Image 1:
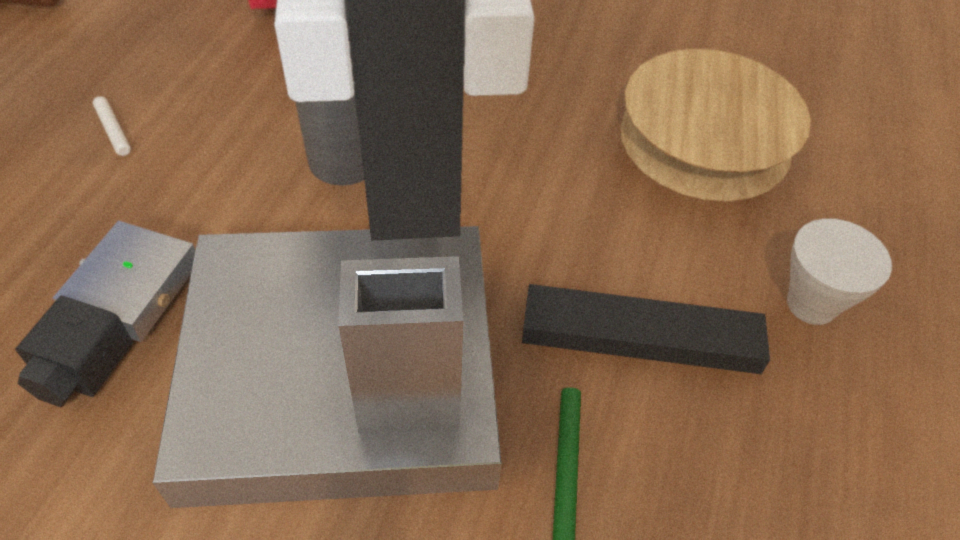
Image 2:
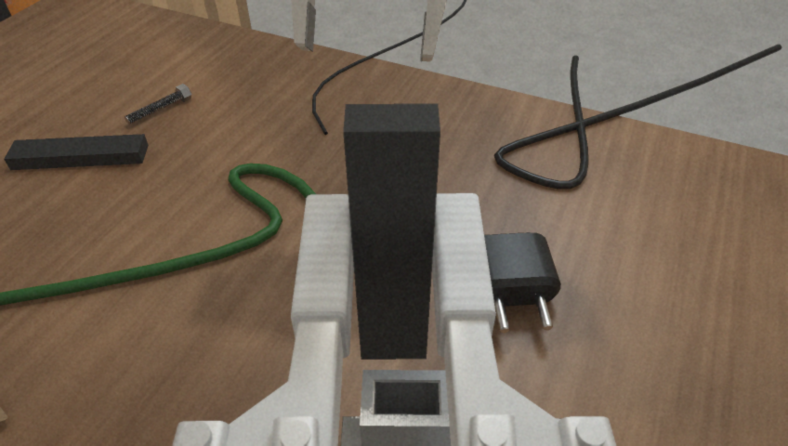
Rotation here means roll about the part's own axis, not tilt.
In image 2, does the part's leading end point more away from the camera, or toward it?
Away
